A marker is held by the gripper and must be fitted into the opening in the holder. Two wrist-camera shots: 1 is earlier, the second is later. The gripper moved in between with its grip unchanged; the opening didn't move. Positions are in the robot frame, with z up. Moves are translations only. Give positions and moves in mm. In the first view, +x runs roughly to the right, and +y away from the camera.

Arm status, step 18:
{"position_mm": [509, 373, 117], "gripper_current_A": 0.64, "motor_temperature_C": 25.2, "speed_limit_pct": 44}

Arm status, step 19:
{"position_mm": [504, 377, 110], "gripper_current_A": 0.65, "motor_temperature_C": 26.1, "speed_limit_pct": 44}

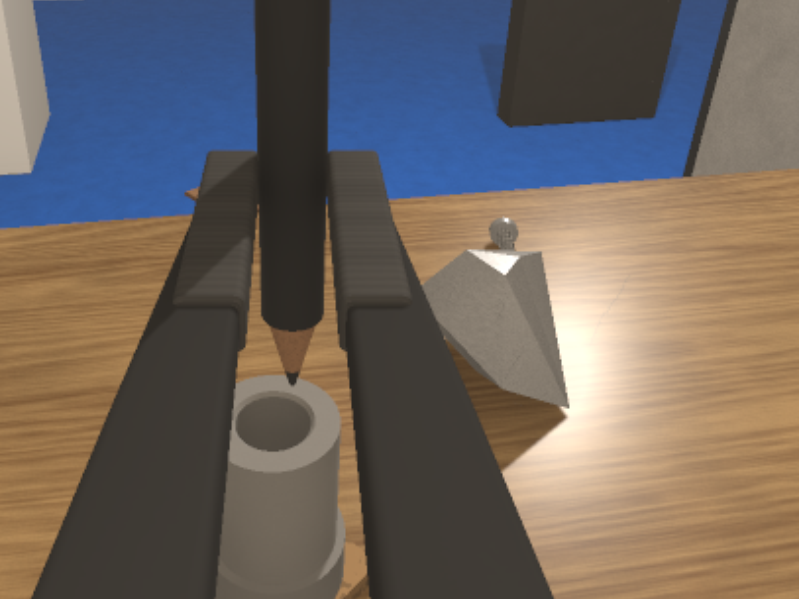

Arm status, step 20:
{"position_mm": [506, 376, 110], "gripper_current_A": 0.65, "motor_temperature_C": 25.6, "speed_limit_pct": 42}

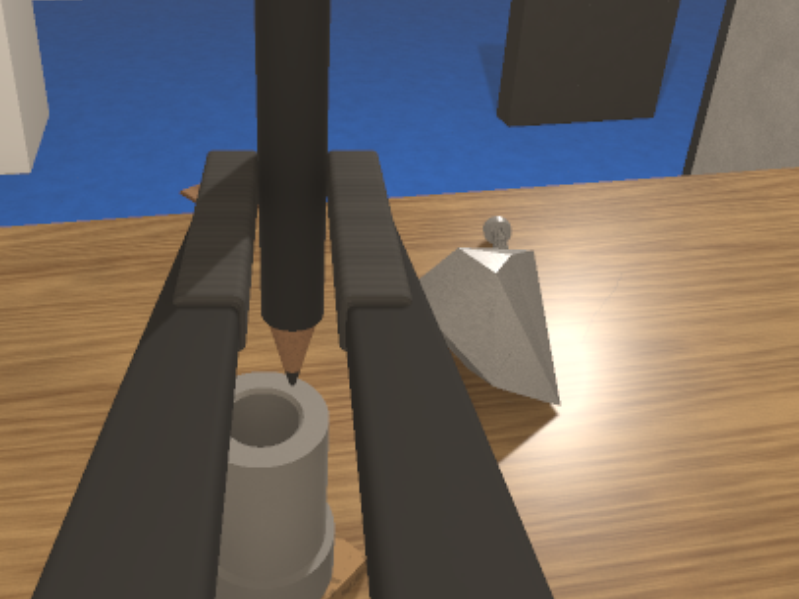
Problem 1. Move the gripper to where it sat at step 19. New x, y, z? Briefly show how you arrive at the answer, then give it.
Now at [506, 376, 110]
Move by [-2, 1, 0]
x: 506 - 2 = 504
y: 376 + 1 = 377
z: 110 + 0 = 110
Answer: [504, 377, 110]
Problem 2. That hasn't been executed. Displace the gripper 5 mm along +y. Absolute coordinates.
[506, 381, 110]
